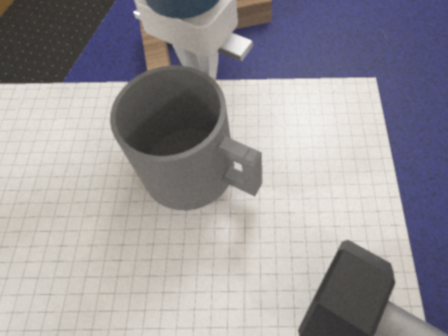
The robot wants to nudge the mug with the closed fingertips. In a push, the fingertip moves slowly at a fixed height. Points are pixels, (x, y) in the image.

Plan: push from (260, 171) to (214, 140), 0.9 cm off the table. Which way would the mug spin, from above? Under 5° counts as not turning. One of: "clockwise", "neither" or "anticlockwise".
anticlockwise
